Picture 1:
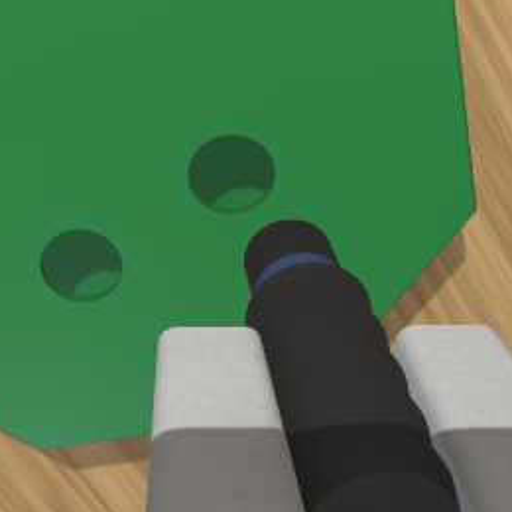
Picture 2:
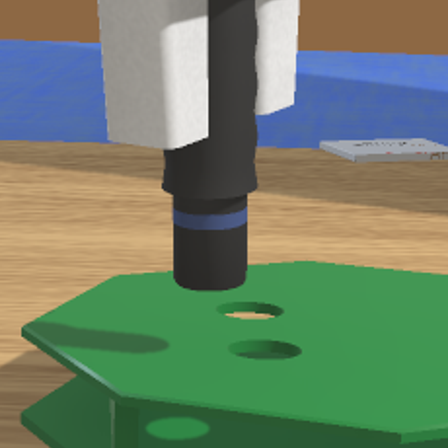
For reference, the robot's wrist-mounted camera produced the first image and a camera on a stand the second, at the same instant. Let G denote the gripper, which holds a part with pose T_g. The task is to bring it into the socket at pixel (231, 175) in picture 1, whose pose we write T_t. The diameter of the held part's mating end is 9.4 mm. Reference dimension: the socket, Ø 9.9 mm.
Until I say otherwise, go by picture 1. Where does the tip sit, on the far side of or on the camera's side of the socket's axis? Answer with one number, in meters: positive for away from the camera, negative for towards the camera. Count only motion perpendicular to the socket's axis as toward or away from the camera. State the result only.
0.0058

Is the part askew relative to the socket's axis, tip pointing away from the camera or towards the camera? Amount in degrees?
0°

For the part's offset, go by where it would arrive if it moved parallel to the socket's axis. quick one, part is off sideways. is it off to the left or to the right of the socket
to the right

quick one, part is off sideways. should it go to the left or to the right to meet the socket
to the left

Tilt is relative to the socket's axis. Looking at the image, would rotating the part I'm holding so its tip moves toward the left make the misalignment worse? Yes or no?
Yes

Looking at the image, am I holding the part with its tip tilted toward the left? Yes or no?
Yes

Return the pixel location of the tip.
(287,257)

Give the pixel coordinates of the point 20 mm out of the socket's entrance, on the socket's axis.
(235,261)

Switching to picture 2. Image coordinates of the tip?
(210,280)

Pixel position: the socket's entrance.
(264,349)

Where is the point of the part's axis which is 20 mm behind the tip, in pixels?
(209,128)

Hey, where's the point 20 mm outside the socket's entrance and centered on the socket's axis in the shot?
(270,199)

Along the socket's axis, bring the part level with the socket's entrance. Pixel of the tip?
(207,352)

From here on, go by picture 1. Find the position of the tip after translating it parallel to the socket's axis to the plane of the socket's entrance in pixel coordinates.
(282,216)
